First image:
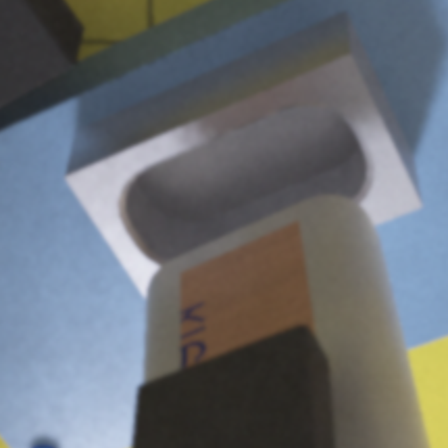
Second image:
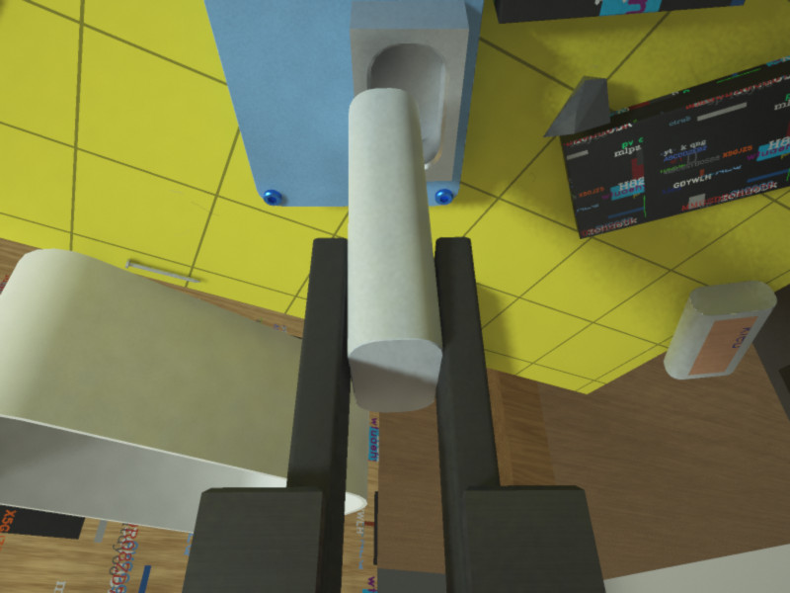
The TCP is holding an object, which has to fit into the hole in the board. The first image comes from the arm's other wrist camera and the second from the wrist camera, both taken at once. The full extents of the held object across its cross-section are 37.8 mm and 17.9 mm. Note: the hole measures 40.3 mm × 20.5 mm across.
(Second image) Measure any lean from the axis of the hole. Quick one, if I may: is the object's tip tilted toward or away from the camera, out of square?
Toward
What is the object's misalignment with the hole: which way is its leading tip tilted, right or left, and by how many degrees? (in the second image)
Left, 2 degrees
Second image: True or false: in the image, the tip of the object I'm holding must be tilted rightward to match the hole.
True
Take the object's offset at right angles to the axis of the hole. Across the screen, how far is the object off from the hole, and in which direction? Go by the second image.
7 mm to the left
